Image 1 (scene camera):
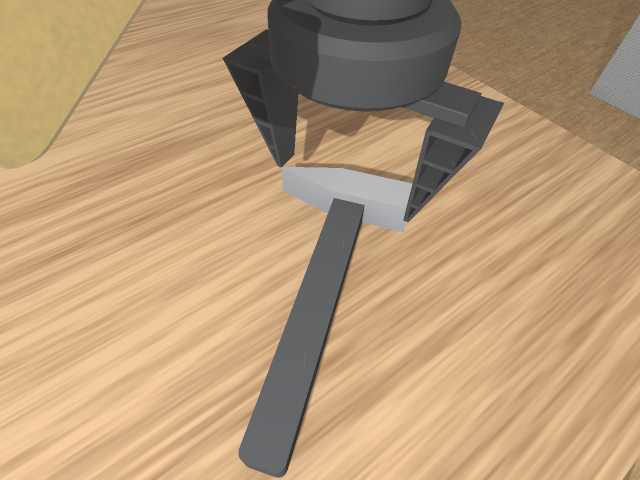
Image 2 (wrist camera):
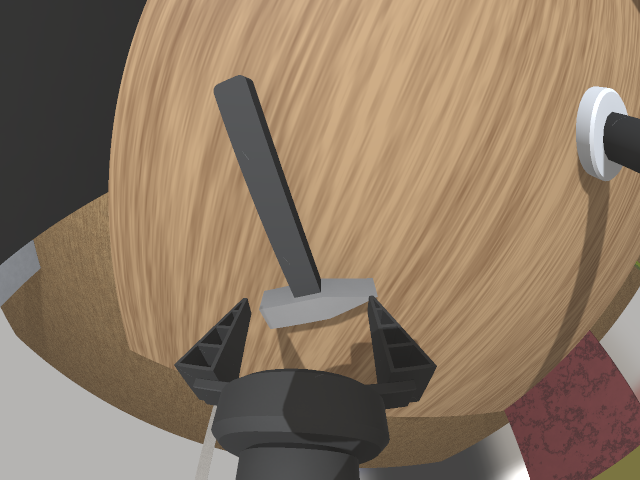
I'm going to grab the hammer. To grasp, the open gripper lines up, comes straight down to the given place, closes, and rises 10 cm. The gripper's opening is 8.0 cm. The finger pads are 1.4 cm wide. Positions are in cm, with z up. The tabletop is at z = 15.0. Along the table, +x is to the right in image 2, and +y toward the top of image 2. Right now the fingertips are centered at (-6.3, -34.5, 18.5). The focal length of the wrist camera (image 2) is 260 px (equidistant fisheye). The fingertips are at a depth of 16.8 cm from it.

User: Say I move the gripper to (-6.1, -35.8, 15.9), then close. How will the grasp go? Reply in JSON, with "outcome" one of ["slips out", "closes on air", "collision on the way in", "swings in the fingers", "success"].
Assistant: {"outcome": "collision on the way in"}

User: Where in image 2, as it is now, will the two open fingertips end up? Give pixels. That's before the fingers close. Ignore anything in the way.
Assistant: (261, 296) and (363, 294)

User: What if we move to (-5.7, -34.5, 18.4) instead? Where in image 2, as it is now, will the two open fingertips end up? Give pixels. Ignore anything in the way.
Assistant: (258, 304) and (376, 302)

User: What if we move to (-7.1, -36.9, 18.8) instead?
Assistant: (243, 330) and (353, 330)

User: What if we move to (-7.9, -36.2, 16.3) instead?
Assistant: (239, 302) and (341, 302)

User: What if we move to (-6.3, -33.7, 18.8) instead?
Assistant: (246, 299) and (369, 297)
